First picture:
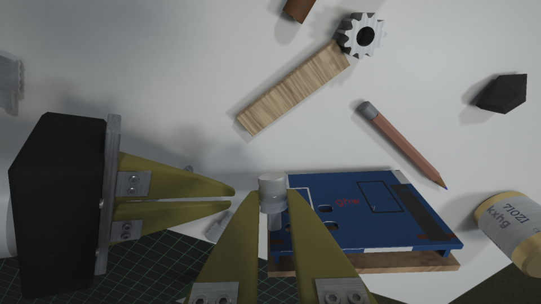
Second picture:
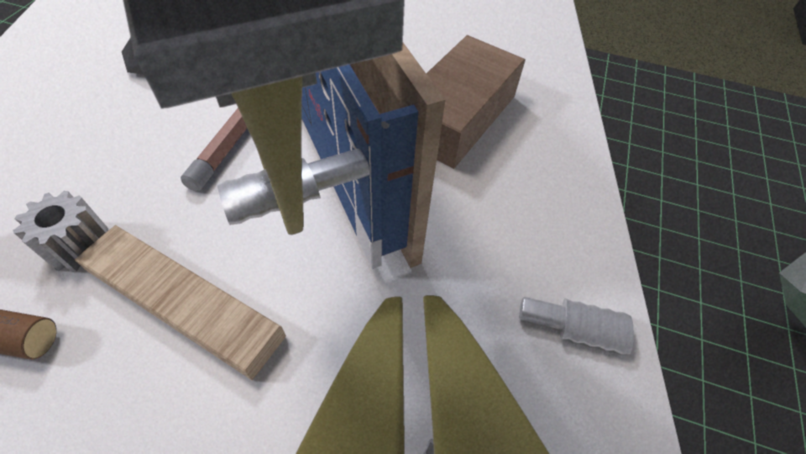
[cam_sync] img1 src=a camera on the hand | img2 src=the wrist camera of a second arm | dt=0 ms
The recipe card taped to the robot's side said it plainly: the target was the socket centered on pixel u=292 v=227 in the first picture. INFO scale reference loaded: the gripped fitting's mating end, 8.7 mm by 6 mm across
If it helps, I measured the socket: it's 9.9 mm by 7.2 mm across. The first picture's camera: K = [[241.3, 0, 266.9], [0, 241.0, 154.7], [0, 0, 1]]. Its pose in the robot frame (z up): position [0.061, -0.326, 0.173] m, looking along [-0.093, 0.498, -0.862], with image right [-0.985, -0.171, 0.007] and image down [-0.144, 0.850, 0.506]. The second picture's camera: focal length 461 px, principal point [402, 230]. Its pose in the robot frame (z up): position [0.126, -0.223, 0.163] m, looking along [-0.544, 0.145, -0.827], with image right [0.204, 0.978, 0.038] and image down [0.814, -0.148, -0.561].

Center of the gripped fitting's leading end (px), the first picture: [274, 227]
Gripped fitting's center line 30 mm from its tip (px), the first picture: [272, 190]
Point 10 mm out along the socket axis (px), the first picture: [292, 215]
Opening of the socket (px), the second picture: [350, 134]
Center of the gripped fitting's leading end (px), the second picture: [363, 161]
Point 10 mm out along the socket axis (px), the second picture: [318, 143]
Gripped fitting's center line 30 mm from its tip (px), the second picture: [260, 193]
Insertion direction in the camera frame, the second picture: [0.91, -0.32, 0.26]
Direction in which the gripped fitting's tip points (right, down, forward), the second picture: [0.91, -0.32, 0.26]
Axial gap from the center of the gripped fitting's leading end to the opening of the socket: 0 mm
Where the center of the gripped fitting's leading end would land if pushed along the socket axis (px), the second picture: [364, 161]
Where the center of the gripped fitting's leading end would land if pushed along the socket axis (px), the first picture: [274, 227]
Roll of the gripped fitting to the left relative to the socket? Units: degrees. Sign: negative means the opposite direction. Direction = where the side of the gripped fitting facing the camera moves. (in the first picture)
-11
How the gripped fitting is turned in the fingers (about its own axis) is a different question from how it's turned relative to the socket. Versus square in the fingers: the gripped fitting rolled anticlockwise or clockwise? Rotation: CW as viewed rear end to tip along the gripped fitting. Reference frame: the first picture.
Anticlockwise
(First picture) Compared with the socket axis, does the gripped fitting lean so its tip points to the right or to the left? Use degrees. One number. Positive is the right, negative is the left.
0
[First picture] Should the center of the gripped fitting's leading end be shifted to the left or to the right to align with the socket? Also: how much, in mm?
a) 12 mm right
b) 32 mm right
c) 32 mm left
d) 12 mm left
a
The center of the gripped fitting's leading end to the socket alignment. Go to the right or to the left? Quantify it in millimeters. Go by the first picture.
Right, 12 mm
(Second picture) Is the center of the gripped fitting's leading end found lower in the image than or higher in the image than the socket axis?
Lower
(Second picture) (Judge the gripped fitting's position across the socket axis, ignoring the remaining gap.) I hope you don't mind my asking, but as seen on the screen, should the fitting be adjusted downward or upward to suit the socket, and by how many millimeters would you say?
Upward, 9 mm
